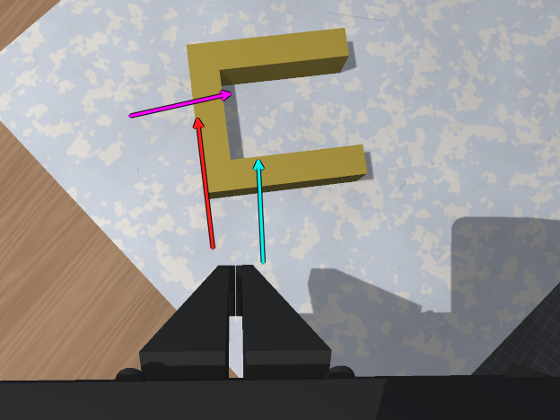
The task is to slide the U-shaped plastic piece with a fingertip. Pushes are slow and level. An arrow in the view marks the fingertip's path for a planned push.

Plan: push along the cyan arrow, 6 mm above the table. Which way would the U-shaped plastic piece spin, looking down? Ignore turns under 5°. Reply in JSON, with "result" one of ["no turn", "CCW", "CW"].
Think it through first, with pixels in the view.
The push goes from (263, 262) to (258, 161).
In the view, it goes mostly up.
The center of mass is at (260, 117).
The push's line passes through the center of mass.
Pushing up, through the center of mass, slides it with almost no turn.
Answer: {"result": "no turn"}
